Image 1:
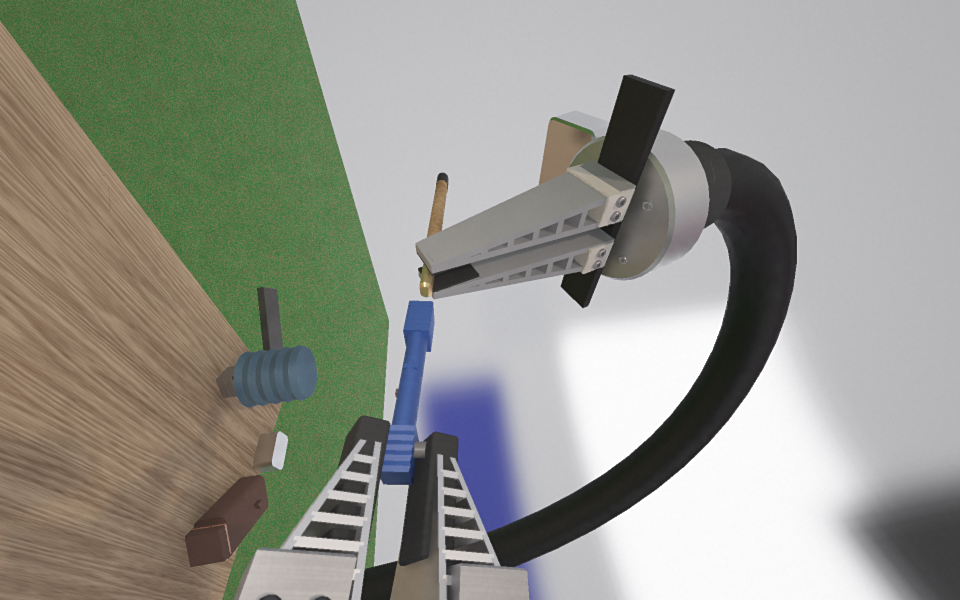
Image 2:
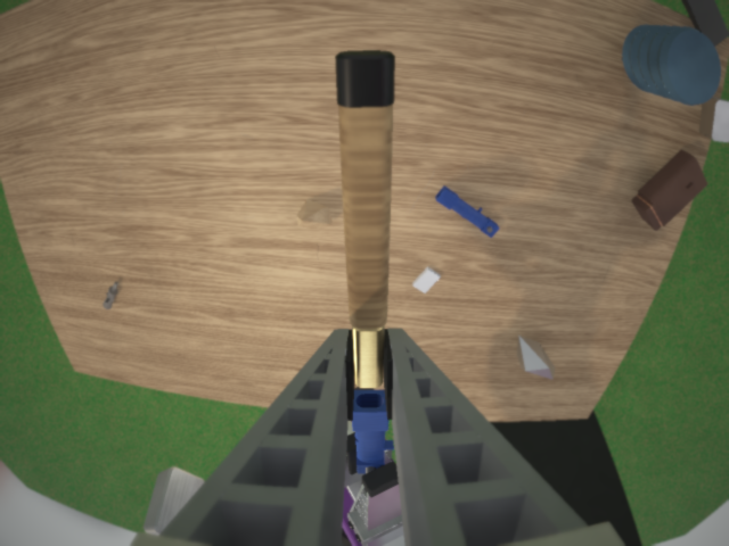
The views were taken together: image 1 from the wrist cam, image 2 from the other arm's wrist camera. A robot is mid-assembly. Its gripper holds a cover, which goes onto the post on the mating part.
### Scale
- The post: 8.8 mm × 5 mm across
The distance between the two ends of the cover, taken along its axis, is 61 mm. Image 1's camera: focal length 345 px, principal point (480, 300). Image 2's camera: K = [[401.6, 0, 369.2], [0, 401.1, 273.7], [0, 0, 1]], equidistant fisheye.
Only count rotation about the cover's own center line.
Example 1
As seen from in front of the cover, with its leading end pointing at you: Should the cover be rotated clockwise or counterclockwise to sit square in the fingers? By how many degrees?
27 deg counterclockwise
